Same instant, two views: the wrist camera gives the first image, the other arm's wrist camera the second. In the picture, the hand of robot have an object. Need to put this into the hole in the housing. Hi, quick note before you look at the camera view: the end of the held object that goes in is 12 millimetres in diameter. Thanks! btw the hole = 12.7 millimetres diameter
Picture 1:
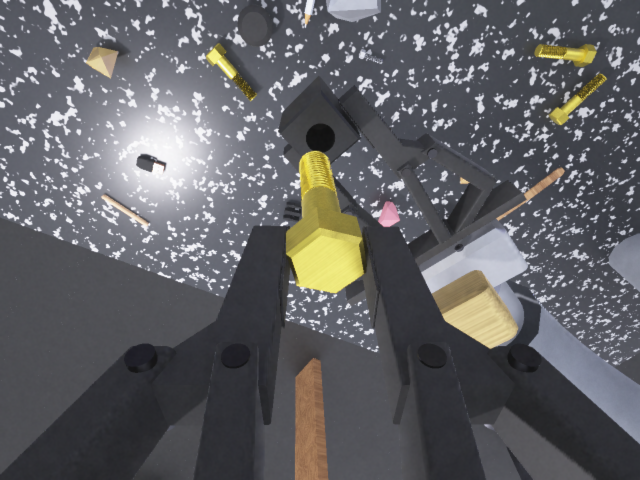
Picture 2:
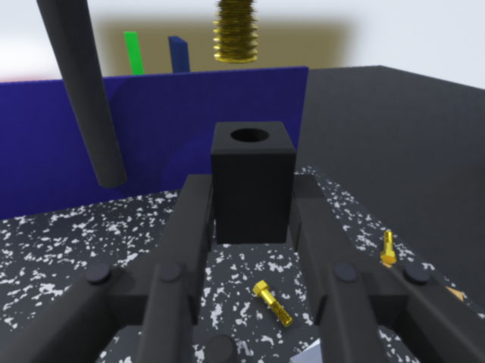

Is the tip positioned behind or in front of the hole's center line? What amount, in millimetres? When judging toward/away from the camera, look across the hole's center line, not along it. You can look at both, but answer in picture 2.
In front, 0.6 mm

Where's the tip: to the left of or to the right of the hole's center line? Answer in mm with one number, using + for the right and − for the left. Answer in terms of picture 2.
-4.2

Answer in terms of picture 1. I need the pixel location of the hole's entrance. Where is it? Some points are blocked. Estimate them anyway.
(320, 138)

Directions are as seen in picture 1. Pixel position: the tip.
(314, 164)

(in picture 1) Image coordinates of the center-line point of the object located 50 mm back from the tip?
(325, 240)

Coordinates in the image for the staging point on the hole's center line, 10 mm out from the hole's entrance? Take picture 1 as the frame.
(321, 146)

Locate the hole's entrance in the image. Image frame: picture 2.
(249, 134)

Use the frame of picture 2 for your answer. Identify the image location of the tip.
(236, 59)

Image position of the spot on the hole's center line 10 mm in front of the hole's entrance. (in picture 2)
(250, 103)

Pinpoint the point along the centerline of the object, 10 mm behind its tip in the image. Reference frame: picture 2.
(235, 16)

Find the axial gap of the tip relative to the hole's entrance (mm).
22.1 mm

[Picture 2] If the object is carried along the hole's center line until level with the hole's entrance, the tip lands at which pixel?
(236, 135)

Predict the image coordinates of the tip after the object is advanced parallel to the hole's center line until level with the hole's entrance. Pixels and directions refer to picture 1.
(314, 145)

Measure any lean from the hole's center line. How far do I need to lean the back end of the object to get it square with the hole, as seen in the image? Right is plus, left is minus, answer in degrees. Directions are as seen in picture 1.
-2.3°

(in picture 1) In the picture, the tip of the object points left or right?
left
